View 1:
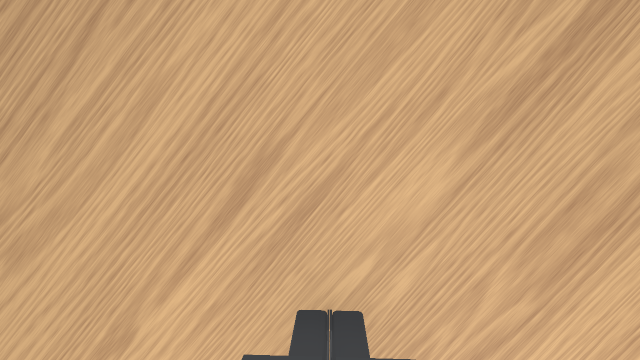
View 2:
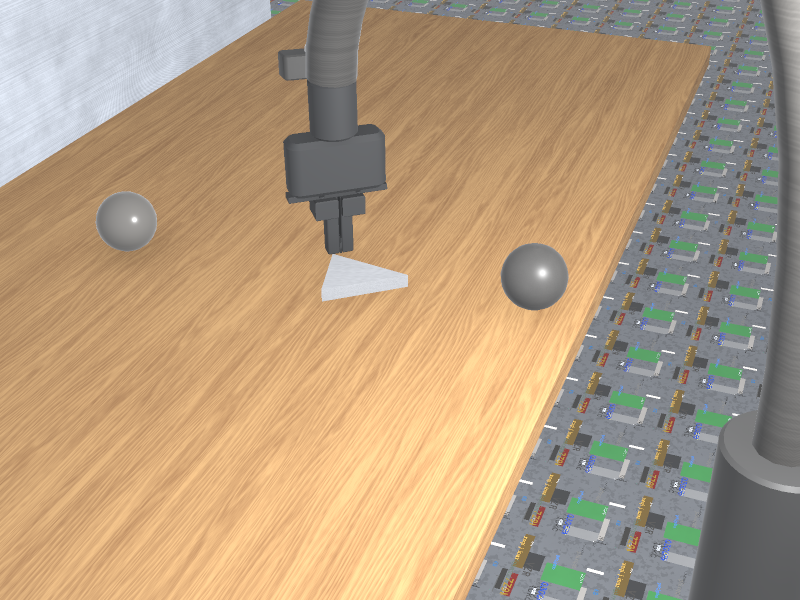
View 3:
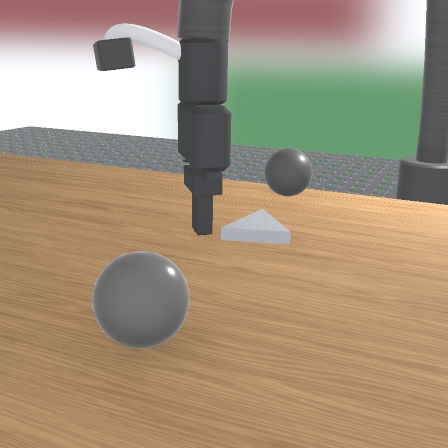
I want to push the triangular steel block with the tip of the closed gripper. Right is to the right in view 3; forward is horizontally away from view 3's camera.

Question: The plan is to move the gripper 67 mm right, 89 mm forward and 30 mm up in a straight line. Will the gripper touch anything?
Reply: No
